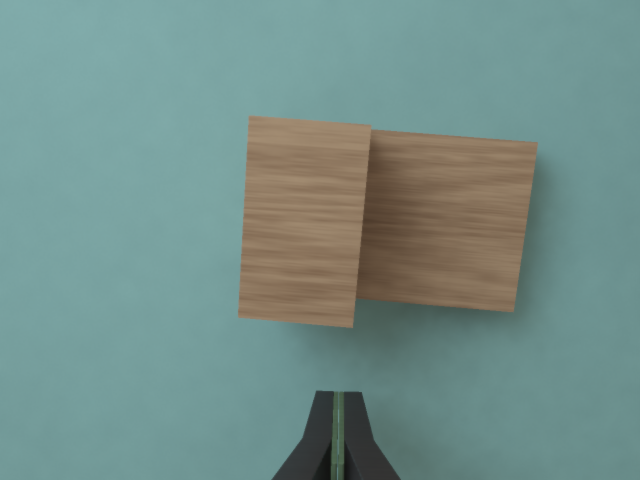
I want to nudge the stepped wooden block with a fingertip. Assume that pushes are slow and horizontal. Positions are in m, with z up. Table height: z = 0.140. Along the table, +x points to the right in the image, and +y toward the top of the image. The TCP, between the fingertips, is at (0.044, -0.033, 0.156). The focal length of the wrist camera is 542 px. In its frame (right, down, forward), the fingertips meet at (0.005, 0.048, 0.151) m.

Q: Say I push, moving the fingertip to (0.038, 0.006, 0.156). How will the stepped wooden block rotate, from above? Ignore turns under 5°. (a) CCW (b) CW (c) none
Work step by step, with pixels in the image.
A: The push goes from (338, 411) to (316, 275).
In the image, it goes mostly up.
The center of mass is at (354, 216).
The push's line passes left of the center of mass.
Pushing up, left of the center of mass, turns it clockwise.
Answer: b
